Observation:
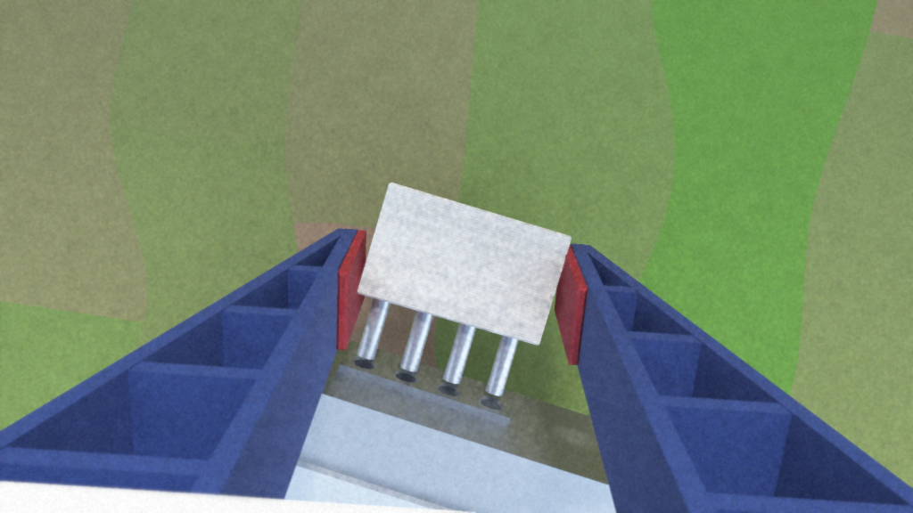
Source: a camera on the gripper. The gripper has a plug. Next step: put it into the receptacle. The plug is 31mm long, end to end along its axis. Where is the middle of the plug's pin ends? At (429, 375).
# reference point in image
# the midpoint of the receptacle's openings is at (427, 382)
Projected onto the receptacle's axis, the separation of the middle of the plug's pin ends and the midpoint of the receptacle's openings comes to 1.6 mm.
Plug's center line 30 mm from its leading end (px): (477, 214)
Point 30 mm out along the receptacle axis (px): (475, 228)
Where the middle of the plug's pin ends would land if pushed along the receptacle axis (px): (427, 382)
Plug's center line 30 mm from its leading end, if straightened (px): (477, 219)
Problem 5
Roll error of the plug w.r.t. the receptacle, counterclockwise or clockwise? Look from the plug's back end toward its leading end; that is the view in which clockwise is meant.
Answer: Counterclockwise
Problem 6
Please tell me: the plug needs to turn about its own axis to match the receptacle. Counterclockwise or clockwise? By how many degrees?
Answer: Clockwise, 6 degrees
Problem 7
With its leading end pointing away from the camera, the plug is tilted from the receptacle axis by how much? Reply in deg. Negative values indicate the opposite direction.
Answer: -15
